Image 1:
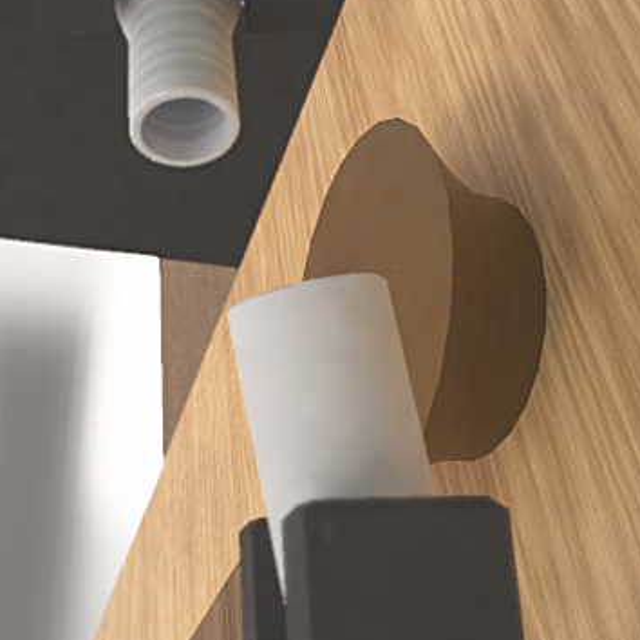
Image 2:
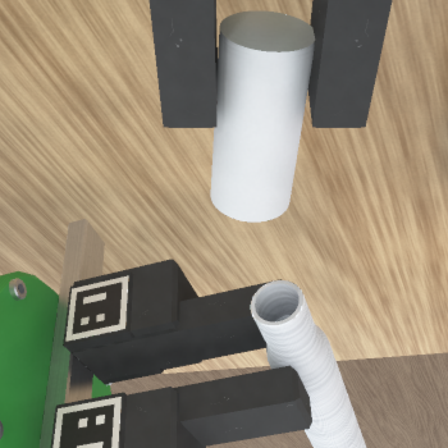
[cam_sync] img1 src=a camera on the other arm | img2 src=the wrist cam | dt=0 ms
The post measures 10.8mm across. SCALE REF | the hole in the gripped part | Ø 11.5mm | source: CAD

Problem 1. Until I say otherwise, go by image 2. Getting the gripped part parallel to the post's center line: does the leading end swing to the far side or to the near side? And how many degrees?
5 degrees to the far side

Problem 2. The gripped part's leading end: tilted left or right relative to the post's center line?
Left

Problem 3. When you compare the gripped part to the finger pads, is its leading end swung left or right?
Left

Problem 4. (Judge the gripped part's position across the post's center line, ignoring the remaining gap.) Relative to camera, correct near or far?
Near

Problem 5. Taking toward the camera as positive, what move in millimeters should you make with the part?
9.5 mm
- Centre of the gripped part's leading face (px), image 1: (305, 296)
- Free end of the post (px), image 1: (184, 130)
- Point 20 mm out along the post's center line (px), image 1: (193, 299)
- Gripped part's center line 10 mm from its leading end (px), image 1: (329, 407)
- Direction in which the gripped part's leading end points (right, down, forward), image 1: [-0.18, -0.97, 0.16]
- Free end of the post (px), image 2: (276, 302)
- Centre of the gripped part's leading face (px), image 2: (250, 198)
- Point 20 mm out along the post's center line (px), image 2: (248, 239)
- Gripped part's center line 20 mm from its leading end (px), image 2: (261, 94)
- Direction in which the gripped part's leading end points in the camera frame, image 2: [-0.08, 0.69, 0.71]
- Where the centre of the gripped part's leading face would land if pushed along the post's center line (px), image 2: (275, 261)
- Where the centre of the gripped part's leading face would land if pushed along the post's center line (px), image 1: (284, 134)

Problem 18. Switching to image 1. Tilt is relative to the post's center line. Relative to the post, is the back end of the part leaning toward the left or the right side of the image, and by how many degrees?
Toward the right side, 6 degrees

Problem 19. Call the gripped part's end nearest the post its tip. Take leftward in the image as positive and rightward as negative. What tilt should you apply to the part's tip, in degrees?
-6°
